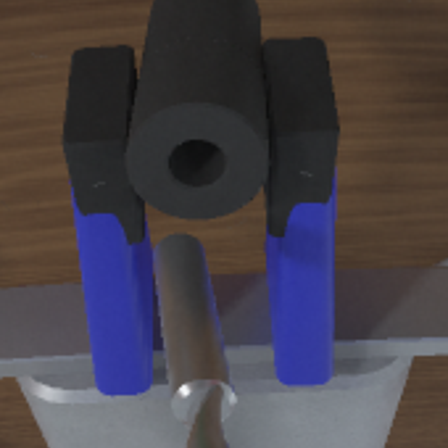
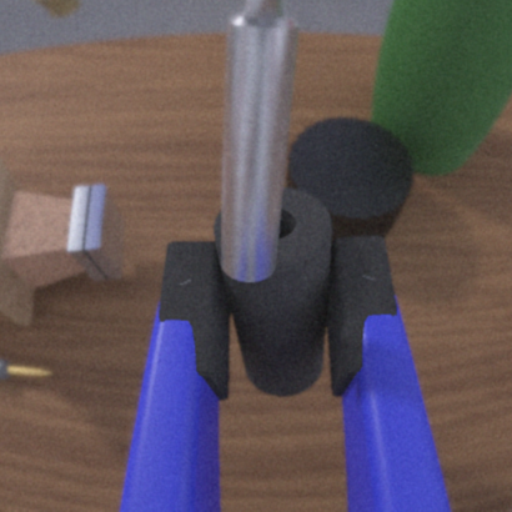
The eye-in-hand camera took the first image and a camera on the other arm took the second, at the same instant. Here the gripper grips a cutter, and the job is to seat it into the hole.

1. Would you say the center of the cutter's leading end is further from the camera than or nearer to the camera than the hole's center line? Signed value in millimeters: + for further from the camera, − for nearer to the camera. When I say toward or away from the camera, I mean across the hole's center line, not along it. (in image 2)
-11.0
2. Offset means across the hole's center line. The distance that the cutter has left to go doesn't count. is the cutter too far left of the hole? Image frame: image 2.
yes
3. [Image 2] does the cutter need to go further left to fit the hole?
no
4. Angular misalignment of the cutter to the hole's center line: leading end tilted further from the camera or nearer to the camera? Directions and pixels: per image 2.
Nearer
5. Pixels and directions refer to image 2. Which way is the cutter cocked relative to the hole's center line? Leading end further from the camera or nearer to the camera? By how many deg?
Nearer, 6.7°
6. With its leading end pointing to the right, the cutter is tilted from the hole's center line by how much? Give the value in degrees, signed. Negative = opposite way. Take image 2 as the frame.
-8.1
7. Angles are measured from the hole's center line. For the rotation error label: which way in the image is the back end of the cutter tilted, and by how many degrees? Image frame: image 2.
Right, 8.1°
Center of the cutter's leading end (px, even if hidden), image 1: (178, 252)
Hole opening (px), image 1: (197, 165)
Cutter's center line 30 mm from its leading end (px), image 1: (205, 413)
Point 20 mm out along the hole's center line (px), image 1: (192, 275)
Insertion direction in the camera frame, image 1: [-0.05, -0.78, 0.63]
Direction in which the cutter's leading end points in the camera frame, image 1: [-0.18, -0.68, 0.71]
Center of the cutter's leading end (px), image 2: (248, 267)
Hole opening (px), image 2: (271, 221)
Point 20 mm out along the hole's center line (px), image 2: (262, 94)
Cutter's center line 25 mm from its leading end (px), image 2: (260, 59)
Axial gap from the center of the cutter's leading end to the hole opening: 2.7 mm
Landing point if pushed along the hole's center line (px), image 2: (250, 282)
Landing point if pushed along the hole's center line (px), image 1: (179, 238)
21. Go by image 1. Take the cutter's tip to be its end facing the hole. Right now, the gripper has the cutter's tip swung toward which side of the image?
Left
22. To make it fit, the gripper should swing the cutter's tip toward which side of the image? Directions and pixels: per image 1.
Right
